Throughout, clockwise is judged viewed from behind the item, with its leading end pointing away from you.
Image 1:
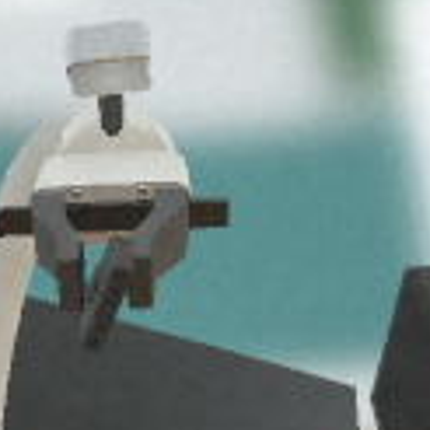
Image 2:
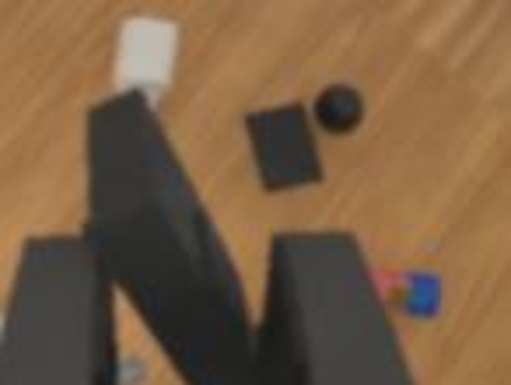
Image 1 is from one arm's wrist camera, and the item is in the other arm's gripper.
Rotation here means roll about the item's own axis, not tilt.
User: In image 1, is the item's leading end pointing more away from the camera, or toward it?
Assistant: Toward
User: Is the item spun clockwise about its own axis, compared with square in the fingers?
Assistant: No
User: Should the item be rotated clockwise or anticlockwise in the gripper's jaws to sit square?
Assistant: Clockwise
